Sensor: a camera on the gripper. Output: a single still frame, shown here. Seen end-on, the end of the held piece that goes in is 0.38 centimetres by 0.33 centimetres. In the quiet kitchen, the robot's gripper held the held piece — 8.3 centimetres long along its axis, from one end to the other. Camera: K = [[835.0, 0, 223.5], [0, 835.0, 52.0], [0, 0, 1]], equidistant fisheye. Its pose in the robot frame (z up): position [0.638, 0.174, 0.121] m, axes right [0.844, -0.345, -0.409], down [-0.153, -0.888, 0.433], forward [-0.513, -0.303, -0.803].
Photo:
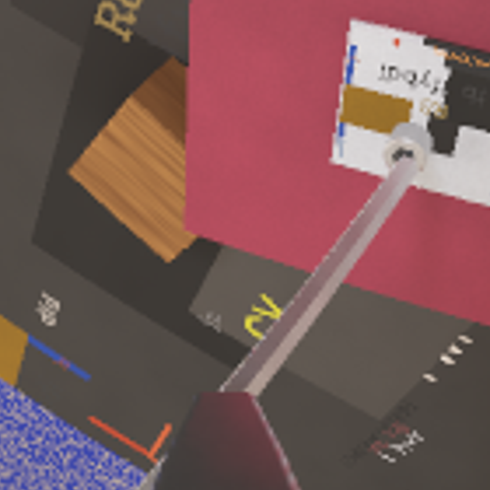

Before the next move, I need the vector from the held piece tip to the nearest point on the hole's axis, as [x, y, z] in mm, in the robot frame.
[-3.4, -3.0, 0.0]
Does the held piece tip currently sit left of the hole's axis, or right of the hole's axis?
Right
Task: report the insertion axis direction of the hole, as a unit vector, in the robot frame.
[0.00, 0.00, -1.00]
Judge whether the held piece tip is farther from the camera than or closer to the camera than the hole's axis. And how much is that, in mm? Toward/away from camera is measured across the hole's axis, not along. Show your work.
Tip at (407, 166), hole at (403, 158)
Gap along the axis ≈ 7.5 mm
Pushed straight in, it lands at (418, 140)
Its miss has a component of 22.4 px closer to the camera
Scale that way ≈ 5.11 px/mm
Offset = 22.4 / 5.11 = 4.4 mm
So: Closer, 4.4 mm
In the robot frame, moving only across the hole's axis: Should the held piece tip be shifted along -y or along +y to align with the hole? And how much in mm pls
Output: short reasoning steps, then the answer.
Move right ≈ -1.1 mm, along [0.82, -0.57, 0.00]
Move farther from the camera ≈ 4.4 mm, along [-0.57, -0.82, 0.00]
y: -1.1 × -0.57 + 4.4 × -0.82 = -3.0 mm
So: -y, 3.0 mm
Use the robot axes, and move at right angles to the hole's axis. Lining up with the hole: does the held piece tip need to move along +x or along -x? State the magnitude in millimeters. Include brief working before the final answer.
Move right ≈ -1.1 mm, along [0.82, -0.57, 0.00]
Move farther from the camera ≈ 4.4 mm, along [-0.57, -0.82, 0.00]
x: -1.1 × 0.82 + 4.4 × -0.57 = -3.4 mm
So: -x, 3.4 mm
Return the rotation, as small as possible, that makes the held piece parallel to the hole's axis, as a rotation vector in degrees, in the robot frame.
[6, 4, 0]
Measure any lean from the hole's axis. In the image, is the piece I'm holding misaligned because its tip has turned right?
Yes
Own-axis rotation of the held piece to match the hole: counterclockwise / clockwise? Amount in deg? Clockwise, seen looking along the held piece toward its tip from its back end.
Hard to tell from this view: probably between 16° clockwise and 26° counterclockwise. A closer look or another angle would help.
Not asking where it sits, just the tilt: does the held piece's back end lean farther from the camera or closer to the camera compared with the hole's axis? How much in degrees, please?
Closer, 2°
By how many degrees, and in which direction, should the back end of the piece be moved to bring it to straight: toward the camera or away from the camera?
2°, away from the camera
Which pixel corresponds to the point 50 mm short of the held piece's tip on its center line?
(248, 380)
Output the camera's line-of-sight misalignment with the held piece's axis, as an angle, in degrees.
35°
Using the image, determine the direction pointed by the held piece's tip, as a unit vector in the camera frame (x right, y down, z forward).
[0.50, -0.35, 0.79]
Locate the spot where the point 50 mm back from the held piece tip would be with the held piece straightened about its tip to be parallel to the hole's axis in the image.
(292, 415)
